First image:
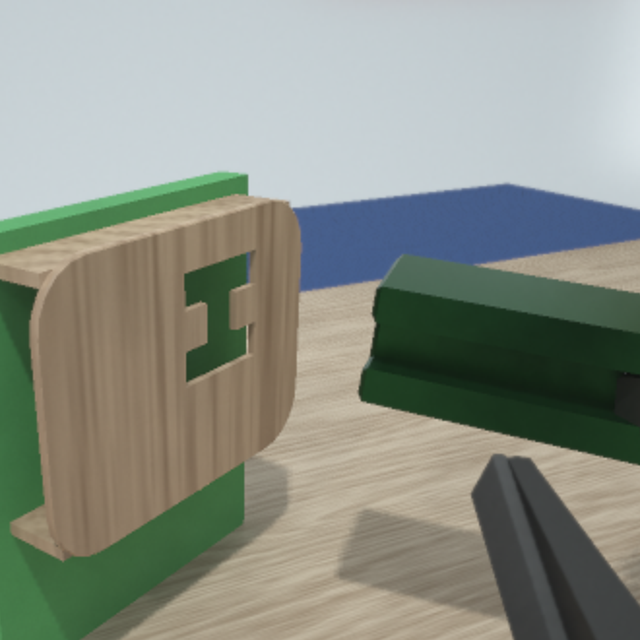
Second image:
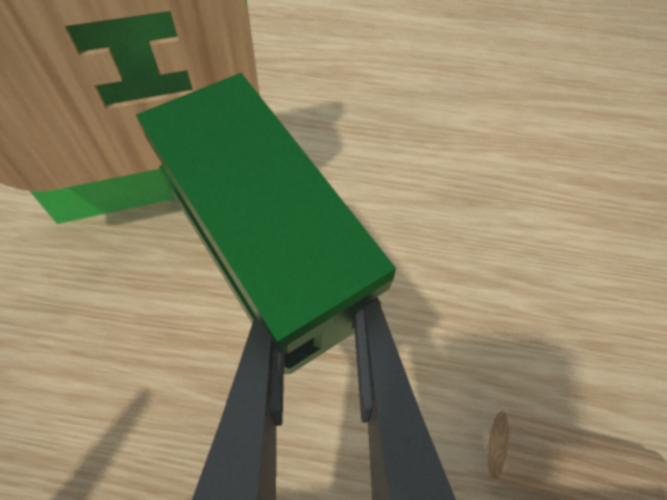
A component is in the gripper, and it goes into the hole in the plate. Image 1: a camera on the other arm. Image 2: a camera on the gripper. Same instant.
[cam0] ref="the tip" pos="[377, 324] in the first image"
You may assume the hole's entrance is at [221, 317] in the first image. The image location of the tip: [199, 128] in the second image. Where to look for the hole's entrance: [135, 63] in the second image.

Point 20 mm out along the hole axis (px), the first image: [295, 334]
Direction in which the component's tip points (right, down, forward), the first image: [-0.91, -0.22, 0.34]
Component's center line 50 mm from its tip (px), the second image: [306, 284]
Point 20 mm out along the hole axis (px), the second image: [141, 109]
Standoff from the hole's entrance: 0.033 m
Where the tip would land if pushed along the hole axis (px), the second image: [182, 52]
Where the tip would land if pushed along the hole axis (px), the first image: [255, 298]

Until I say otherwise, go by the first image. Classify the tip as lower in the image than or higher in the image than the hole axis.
Higher

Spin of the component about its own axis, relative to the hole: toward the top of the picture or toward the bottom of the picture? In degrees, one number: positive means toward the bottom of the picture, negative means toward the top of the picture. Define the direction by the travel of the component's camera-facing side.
0

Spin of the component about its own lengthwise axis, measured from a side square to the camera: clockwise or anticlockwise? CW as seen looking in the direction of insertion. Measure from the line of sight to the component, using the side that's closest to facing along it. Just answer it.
Anticlockwise

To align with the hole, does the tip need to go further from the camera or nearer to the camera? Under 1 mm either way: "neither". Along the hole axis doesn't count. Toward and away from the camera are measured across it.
Nearer

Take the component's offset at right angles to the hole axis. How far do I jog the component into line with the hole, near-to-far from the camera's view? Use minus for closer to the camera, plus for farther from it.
-12 mm

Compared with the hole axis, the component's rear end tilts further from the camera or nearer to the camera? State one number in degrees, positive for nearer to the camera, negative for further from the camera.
-18
